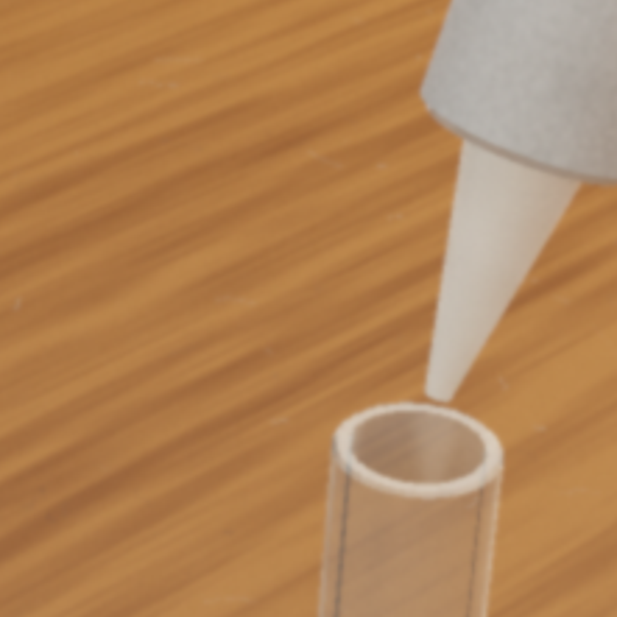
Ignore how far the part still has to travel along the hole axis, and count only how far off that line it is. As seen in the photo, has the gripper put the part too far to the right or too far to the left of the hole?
It has put it too far to the right.
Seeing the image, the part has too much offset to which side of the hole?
The right
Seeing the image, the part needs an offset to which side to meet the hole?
The left
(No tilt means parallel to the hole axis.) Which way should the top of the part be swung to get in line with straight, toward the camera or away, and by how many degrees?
Toward the camera, 12.9°
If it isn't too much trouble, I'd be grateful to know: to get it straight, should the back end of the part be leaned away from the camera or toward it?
Toward
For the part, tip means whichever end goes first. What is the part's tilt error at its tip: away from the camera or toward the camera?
The tip is off by 12.9° toward the camera.
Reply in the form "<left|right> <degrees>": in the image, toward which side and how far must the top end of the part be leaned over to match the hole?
left 13.7
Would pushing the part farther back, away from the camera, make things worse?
No
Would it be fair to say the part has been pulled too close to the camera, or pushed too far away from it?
pulled
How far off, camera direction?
6 mm too close to the camera.
